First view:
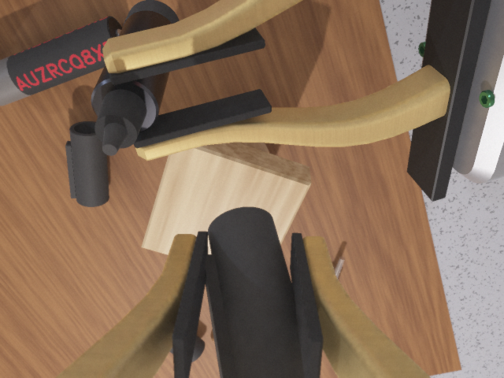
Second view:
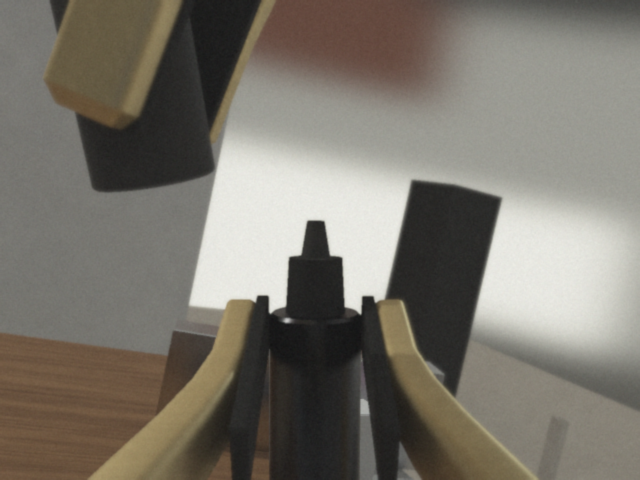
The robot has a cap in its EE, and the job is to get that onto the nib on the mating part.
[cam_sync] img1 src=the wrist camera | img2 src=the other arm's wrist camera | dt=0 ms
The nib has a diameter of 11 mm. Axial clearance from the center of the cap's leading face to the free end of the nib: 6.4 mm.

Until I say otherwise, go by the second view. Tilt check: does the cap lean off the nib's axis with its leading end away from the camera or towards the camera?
away
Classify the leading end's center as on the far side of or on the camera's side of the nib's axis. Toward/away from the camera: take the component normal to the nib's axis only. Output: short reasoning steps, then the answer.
The second view: leading end at (155, 179), nib at (315, 220)
The first view: leading end at (240, 227), nib at (109, 150)
Let g be the gap along the axis, d the offset away from the second view's camera, and s the offset to the right in the second view
s ≈ -24.6 mm
In the second view it looks 5.4 mm out along the axis: 1.0 g + 0.03 d = 5.4
In the first view it looks 34.6 mm across the axis (right is positive): -0.78 d - 0.63 s = 34.6
Solving: g = 6.1 mm, d = -24.5 mm
Final answer: camera's side
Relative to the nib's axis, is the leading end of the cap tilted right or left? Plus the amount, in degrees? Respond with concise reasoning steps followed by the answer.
Leading end at (155, 179)
10 mm back along its center line: (140, 104)
If it were straight, that would be at (154, 104)
The difference has a component of 11.8 px left
At about 7.76 px/mm, that's 11.8 / 7.76 = 1.5 mm
Its tail end leans asin(1.5 / 10) = 9° that way, so its leading end points right
Final answer: right, 9°
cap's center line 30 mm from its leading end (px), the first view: (268, 345)
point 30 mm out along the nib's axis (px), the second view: (316, 51)
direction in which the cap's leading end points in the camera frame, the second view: [0.12, 0.96, 0.26]
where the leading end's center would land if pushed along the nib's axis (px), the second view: (156, 226)
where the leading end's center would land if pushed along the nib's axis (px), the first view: (241, 208)
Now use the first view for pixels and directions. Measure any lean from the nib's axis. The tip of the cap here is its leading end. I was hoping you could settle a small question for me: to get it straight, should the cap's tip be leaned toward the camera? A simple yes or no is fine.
No
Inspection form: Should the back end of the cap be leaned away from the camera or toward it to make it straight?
The back end should be leaned 3° toward the camera.
